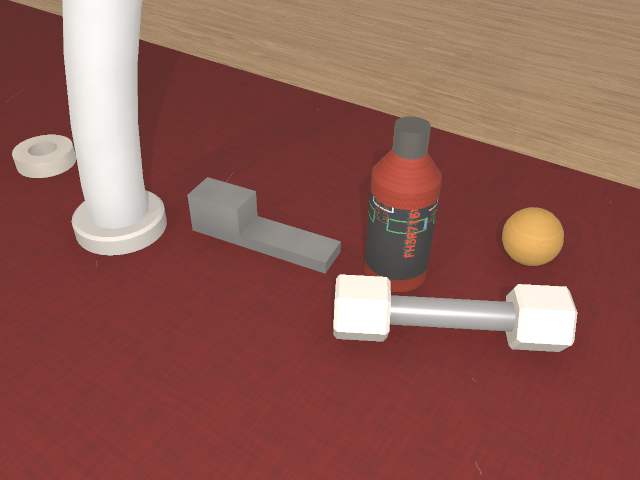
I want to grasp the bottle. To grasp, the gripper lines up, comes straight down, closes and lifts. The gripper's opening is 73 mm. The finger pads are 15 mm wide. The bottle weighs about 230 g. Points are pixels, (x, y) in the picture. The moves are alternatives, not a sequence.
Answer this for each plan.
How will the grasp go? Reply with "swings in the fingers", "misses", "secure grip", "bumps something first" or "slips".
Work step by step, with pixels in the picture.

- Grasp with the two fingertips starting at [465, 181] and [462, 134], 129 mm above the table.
Way in: clear.
Between the pads: nothing. They close 22 mm to the side of it.
Answer: misses

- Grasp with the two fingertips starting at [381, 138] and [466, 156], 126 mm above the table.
Way in: clear.
The fingers overlap it by 28 mm from their tips.
They meet a corner or a slope.
That's too steep for friction to hold.
Answer: slips

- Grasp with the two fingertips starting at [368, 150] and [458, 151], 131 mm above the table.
Way in: clear.
The fingers overlap it by 23 mm from their tips.
Width at the pads: 27 mm
Once gripped, the pads press on it head-on.
Weight: about 230 g
Center of mass: [401, 216], 0 mm horizontally from the middle of where it's gripped
The pads can hold that.
Answer: secure grip
